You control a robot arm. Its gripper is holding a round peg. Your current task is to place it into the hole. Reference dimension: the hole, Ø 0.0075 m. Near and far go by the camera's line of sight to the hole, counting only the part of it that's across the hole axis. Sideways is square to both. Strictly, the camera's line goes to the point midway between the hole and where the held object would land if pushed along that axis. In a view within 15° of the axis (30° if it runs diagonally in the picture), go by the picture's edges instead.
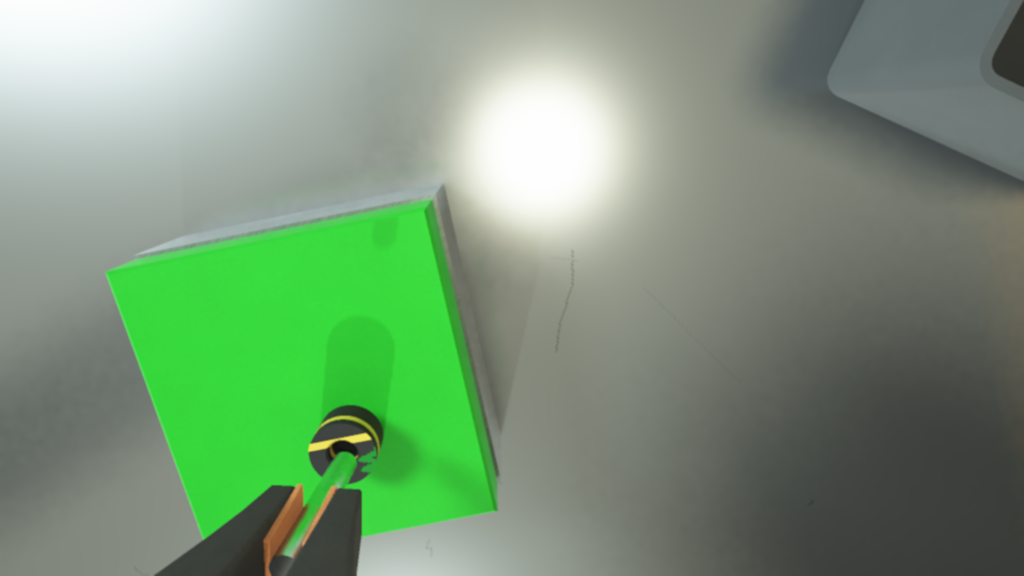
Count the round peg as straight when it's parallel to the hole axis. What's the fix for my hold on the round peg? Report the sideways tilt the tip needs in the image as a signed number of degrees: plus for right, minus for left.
-4°
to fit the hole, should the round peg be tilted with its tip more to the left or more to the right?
left
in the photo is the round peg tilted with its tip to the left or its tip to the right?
right
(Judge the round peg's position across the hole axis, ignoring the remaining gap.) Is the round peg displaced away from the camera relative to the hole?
No
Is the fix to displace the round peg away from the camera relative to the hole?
Yes
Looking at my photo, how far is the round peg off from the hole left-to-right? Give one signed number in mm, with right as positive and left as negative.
+1 mm
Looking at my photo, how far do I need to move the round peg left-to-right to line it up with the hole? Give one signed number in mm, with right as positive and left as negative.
-1 mm
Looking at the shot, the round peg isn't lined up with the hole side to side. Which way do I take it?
Left
